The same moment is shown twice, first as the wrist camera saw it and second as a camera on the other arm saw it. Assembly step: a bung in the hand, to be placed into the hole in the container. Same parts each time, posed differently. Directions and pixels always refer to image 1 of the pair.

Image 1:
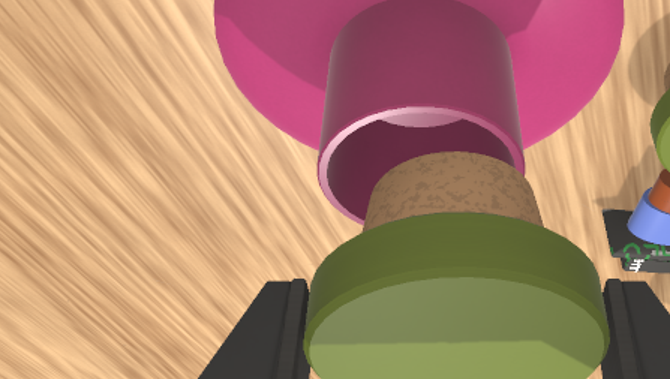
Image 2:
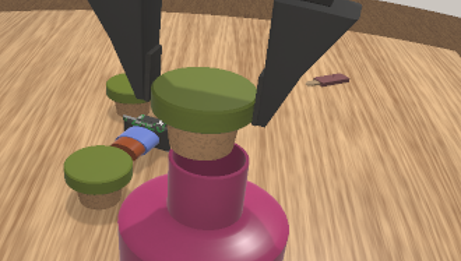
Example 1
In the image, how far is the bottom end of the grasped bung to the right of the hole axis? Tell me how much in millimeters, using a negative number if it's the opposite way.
5.4
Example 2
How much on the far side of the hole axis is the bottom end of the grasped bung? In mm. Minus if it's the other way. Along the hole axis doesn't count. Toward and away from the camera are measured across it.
4.5

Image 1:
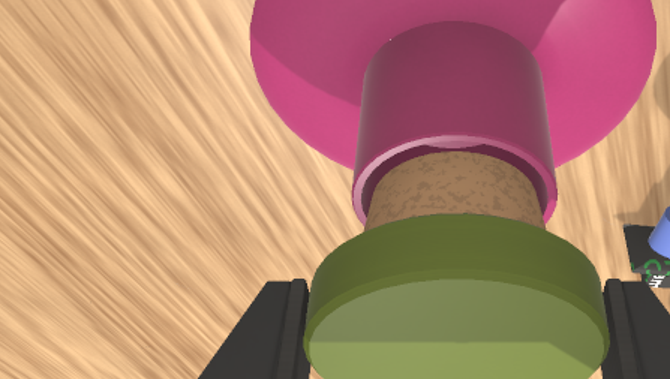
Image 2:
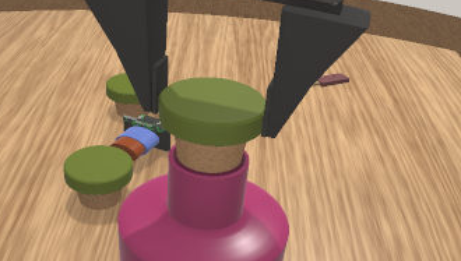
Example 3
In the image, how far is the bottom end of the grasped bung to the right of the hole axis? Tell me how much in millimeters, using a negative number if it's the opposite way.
0.0
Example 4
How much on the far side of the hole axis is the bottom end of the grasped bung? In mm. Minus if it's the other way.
0.0

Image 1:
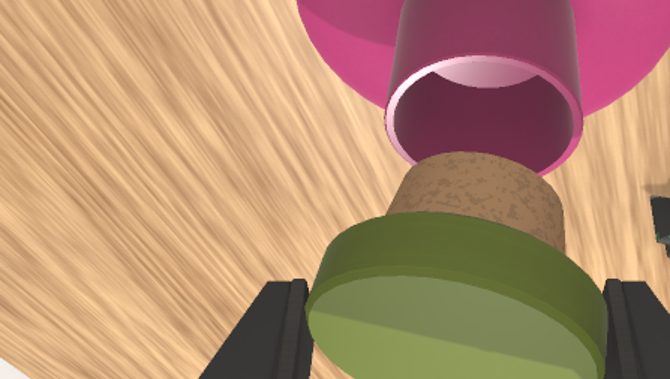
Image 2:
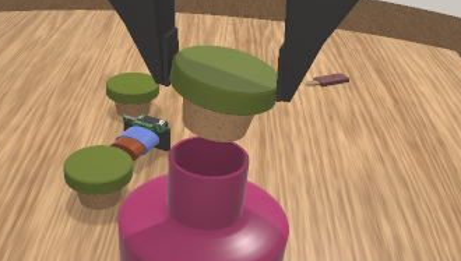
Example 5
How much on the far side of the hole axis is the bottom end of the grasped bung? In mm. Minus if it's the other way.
5.6
